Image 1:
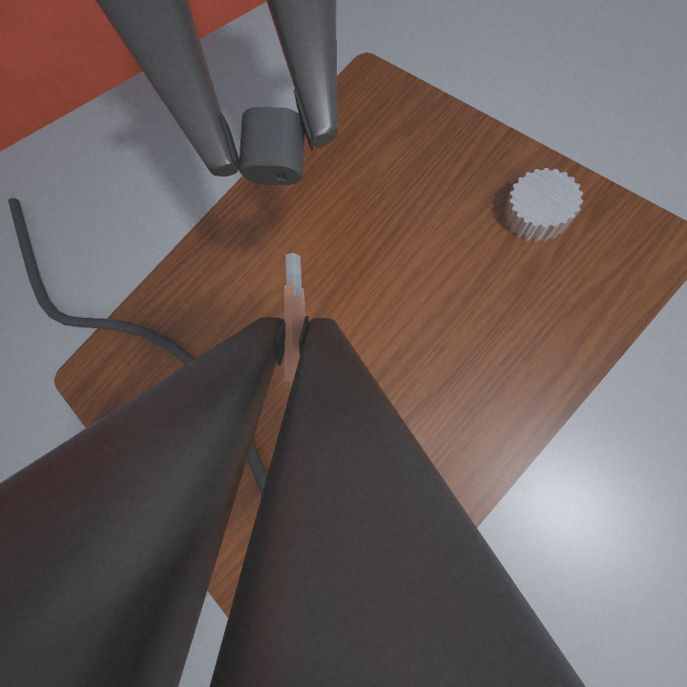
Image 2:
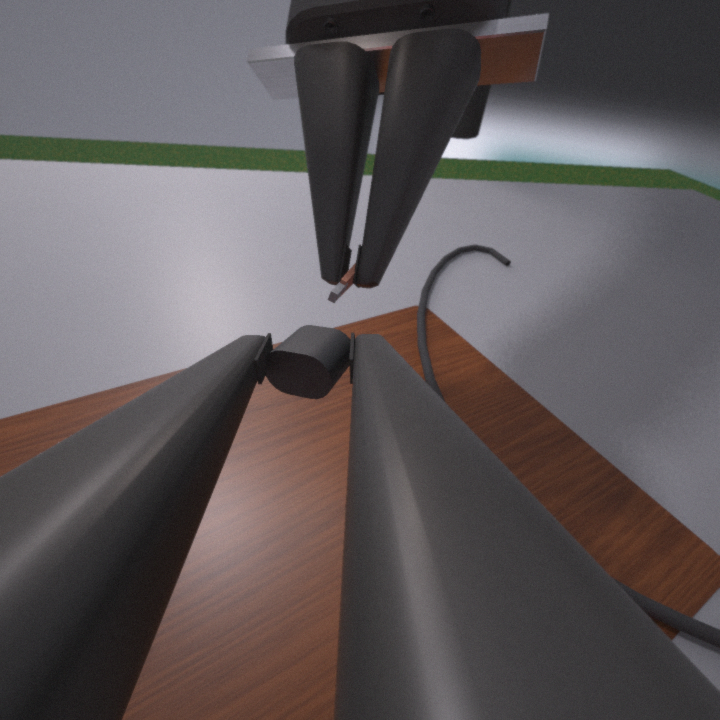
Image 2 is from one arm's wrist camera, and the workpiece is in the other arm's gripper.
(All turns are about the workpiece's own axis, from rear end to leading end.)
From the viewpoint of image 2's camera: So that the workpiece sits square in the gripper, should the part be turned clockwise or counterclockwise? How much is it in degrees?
25 degrees counterclockwise
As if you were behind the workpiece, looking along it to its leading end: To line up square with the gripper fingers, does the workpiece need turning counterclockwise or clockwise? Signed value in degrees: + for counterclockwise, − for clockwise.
-25
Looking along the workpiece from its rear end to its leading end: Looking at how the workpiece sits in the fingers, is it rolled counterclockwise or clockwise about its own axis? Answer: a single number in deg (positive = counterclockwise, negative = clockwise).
25
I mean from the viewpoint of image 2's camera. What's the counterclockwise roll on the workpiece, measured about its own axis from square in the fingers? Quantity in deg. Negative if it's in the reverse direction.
-25
